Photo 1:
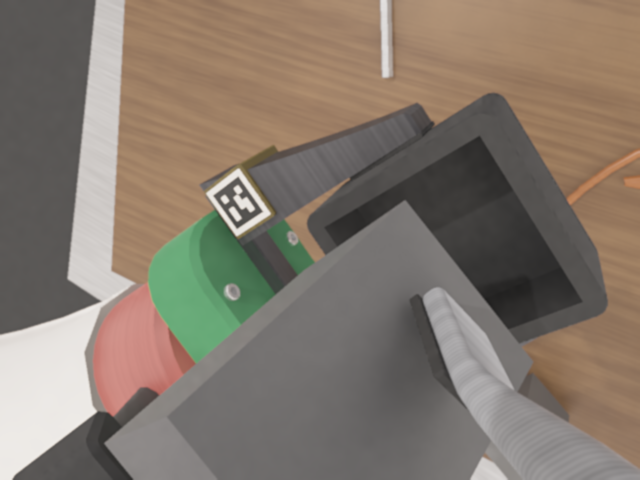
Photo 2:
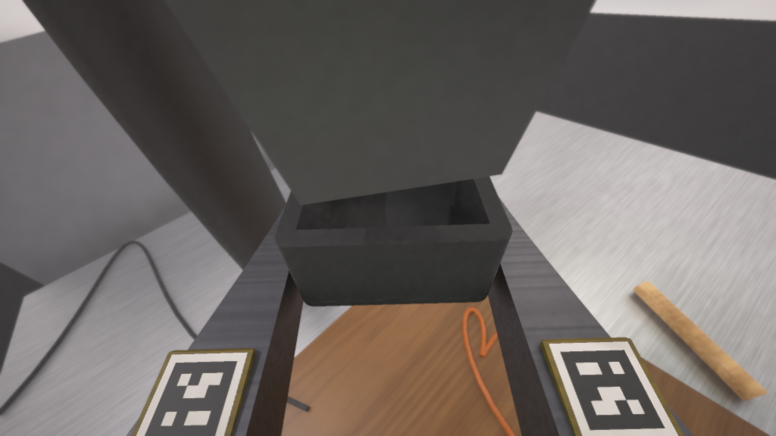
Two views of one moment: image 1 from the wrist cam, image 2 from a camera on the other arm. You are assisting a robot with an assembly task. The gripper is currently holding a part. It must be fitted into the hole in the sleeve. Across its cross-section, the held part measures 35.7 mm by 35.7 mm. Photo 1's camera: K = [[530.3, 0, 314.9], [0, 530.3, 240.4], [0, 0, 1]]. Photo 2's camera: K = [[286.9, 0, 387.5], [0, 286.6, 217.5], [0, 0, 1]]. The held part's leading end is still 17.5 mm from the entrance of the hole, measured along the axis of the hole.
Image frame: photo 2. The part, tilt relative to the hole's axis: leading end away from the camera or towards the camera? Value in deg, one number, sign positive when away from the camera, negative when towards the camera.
19
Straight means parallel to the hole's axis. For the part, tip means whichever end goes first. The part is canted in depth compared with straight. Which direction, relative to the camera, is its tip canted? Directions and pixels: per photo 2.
Away from the camera
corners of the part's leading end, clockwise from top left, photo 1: (304, 270), (405, 200), (533, 361), (403, 393)
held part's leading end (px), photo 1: (404, 310)
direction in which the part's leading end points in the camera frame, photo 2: [0.04, 0.44, 0.90]
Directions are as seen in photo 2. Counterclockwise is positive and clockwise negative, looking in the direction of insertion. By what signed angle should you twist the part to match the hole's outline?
-7°
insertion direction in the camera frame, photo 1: [0.37, -0.39, 0.85]
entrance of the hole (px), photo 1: (444, 262)
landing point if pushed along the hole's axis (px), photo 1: (421, 271)
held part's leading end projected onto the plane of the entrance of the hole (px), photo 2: (389, 184)
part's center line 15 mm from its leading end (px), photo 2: (382, 42)
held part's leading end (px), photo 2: (387, 115)
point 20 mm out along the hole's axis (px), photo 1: (427, 306)
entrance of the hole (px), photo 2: (390, 170)
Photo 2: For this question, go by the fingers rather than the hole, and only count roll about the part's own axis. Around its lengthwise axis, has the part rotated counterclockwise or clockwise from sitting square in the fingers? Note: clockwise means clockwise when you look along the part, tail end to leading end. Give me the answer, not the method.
clockwise
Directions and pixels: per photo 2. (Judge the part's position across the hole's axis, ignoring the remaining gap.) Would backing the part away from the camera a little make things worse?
No
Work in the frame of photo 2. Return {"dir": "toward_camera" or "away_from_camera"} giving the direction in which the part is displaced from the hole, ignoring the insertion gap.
{"dir": "toward_camera"}
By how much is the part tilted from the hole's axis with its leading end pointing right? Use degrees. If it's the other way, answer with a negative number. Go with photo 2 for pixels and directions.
1
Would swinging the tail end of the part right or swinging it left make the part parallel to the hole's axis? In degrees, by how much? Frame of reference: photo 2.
right, 1 degree
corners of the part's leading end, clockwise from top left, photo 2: (298, 69), (451, 48), (501, 174), (300, 205)
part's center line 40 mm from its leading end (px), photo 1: (273, 463)
